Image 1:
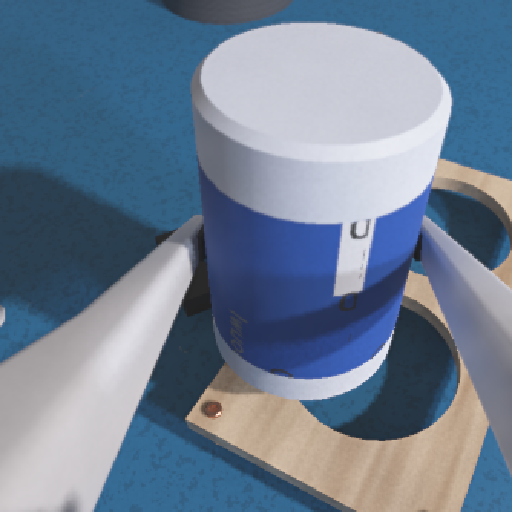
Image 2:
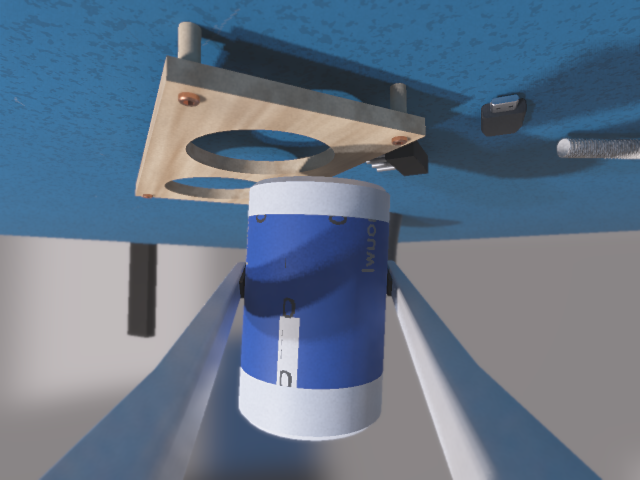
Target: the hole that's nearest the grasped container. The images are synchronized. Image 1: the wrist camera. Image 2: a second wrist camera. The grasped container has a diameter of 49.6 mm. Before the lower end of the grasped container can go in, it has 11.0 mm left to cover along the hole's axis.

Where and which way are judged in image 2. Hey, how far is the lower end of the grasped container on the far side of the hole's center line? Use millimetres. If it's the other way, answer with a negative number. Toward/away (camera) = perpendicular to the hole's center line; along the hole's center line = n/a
2
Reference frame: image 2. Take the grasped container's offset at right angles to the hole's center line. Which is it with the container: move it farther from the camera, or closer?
Move it closer to the camera, 2 mm.
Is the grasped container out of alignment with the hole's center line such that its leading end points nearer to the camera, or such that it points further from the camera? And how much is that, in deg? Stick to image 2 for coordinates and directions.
3.2° nearer
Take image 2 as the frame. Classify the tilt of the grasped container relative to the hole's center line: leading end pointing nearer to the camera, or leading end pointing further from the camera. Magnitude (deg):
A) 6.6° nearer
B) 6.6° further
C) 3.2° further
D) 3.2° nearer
D
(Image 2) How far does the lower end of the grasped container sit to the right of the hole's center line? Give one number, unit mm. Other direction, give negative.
20
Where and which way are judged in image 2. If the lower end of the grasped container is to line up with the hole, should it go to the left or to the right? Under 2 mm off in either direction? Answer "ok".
Left
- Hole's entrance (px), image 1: [372, 356]
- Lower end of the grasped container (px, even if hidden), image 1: [303, 325]
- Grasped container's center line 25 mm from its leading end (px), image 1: [307, 264]
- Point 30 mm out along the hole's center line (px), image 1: [381, 294]
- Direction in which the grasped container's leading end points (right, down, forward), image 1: [-0.06, 0.72, 0.70]
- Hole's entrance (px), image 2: [262, 156]
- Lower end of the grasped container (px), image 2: [320, 188]
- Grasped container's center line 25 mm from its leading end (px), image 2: [317, 258]
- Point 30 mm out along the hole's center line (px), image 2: [262, 241]
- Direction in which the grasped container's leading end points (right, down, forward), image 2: [0.05, -1.00, 0.03]
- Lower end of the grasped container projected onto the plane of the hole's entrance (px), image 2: [319, 158]
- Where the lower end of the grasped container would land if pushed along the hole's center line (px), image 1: [303, 346]
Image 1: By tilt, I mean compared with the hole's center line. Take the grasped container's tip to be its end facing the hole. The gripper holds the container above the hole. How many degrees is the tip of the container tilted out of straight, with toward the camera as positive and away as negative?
+3.3°
